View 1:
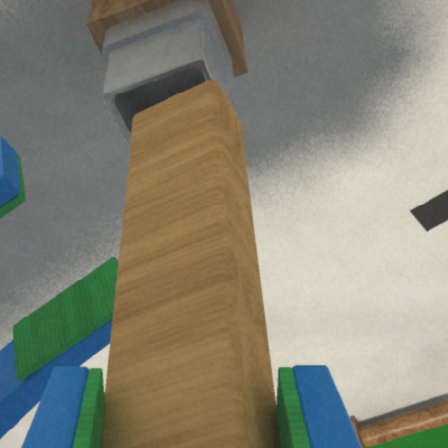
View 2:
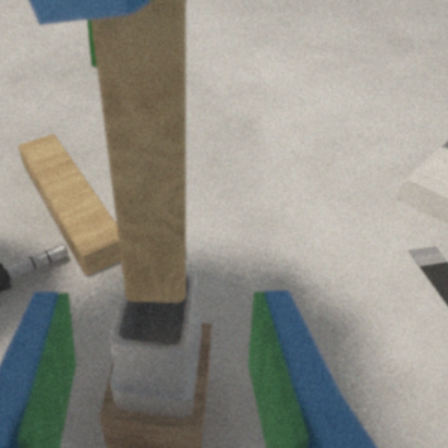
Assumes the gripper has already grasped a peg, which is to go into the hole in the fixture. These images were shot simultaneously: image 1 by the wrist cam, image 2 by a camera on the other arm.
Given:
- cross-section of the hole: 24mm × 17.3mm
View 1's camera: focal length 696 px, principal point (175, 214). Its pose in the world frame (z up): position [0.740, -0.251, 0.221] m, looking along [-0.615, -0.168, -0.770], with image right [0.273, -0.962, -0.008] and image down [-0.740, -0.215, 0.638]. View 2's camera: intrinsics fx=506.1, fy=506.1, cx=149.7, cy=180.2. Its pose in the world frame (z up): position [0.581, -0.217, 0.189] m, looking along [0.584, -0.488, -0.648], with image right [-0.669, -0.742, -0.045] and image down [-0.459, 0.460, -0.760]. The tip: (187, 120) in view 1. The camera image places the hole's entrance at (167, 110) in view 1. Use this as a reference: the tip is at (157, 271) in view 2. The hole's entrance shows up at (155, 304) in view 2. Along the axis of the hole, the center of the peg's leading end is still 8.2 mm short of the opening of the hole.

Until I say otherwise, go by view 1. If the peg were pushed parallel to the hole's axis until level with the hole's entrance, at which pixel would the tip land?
(187, 103)

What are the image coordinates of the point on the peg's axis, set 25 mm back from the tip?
(188, 181)

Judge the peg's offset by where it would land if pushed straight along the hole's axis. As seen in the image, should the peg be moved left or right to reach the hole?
Left

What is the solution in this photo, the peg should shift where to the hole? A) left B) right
A

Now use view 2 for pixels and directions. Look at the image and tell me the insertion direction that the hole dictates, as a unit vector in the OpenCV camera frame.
[0.04, 0.76, 0.65]

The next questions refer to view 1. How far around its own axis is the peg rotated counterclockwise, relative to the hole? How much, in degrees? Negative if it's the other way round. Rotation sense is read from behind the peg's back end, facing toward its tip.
6

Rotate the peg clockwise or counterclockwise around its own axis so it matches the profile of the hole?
Clockwise

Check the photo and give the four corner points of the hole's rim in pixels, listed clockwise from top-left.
(110, 98), (198, 66), (222, 122), (138, 150)

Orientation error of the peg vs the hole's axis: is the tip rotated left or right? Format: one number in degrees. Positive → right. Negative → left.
0

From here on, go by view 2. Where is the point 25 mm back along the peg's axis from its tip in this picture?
(153, 208)

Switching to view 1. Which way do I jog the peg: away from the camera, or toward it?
away

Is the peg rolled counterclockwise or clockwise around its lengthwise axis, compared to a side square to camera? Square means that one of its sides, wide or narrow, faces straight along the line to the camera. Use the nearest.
Counterclockwise

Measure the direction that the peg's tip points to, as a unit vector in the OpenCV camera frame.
[0.01, -0.64, 0.77]

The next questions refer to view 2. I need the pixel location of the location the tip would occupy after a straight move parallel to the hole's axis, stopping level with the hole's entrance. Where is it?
(158, 288)

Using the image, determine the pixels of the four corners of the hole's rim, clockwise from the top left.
(134, 269), (189, 275), (179, 344), (117, 336)

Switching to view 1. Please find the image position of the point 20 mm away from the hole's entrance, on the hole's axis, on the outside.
(165, 155)

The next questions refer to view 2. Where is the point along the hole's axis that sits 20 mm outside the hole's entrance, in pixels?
(152, 259)
